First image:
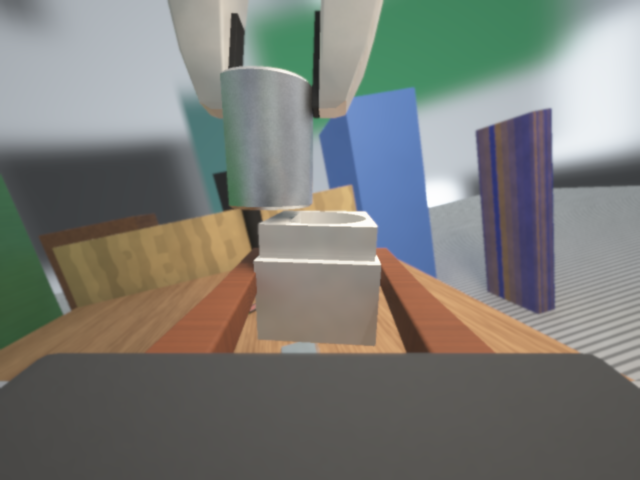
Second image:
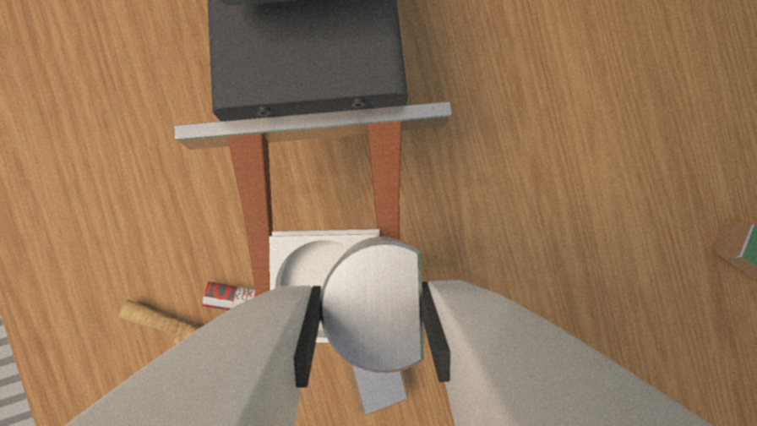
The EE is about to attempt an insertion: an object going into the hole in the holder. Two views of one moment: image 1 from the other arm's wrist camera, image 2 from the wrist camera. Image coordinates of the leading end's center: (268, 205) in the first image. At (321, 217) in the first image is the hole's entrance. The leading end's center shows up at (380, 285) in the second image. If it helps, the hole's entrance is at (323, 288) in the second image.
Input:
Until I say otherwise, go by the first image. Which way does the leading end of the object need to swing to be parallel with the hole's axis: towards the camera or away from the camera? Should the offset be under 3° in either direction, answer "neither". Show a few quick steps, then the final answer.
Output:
If it were straight, the object would be seen about 85° from end-on
It's seen about 85° from end-on
Its rear end leans 85 - 85 = 0°
=> neither
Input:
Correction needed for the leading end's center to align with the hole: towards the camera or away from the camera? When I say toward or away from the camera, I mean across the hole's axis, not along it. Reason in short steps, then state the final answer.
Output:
Leading end at (268, 205), hole at (321, 217)
Gap along the axis ≈ 4.1 mm
Pushed straight in, it lands at (269, 216)
Its miss has a component of 0.7 px away from the camera
Scale that way ≈ 0.39 px/mm
Offset = 0.7 / 0.39 = 1.8 mm
=> Towards
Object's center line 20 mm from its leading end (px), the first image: (266, 146)
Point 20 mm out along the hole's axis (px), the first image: (321, 159)
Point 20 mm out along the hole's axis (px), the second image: (316, 298)
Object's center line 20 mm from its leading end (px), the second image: (382, 295)
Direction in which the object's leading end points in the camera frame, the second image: [-0.02, 0.02, 1.00]
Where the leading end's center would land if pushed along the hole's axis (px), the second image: (380, 283)
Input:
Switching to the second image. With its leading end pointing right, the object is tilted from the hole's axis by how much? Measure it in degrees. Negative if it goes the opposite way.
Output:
0
